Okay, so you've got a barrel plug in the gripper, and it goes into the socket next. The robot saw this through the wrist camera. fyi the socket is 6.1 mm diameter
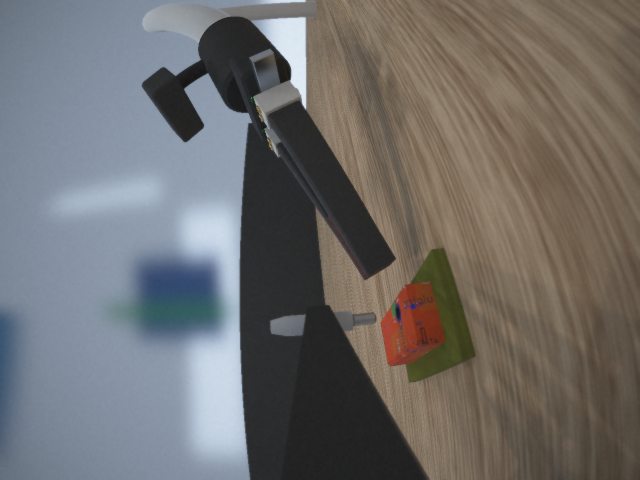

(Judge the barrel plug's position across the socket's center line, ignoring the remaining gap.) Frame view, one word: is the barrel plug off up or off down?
down
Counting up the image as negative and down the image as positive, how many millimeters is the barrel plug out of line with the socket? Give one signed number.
+1 mm
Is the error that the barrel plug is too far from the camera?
No
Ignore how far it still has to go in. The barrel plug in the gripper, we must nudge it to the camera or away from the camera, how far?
Away from the camera, 4 mm.
